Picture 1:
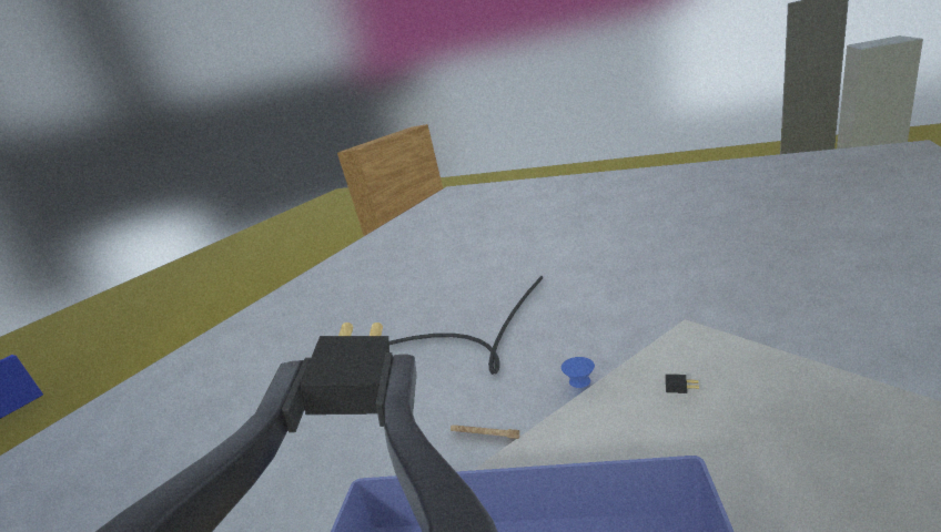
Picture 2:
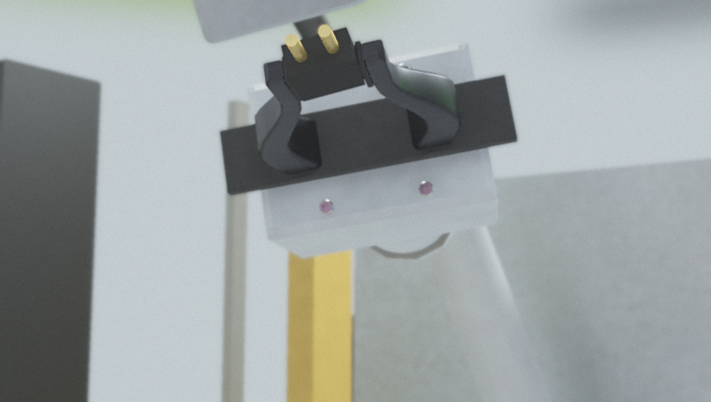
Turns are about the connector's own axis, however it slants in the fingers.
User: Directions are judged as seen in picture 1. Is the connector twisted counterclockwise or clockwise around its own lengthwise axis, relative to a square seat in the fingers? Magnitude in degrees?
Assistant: Clockwise, 4°

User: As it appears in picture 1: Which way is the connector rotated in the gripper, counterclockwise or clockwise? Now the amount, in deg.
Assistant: Clockwise, 4°

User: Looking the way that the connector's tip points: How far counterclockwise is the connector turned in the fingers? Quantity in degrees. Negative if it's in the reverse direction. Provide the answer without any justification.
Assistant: -4

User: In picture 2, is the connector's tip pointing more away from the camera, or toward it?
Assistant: Toward

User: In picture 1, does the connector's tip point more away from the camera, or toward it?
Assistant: Away
